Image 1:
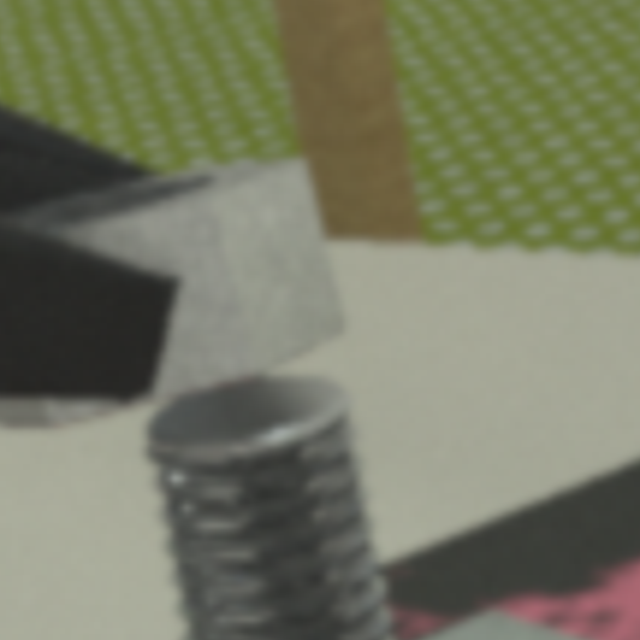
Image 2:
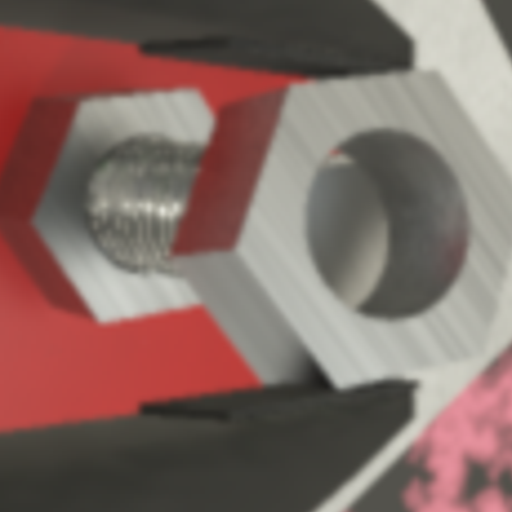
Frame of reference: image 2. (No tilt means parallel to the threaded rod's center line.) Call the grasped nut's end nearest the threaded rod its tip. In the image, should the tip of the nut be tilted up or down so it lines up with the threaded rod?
up
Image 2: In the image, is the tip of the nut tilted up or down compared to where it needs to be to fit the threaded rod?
down
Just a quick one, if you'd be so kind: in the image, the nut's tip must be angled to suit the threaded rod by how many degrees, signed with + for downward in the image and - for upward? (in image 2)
-8.1°
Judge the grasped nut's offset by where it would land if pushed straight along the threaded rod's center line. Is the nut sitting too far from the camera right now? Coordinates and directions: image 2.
No
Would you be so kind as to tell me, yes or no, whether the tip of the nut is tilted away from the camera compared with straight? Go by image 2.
Yes
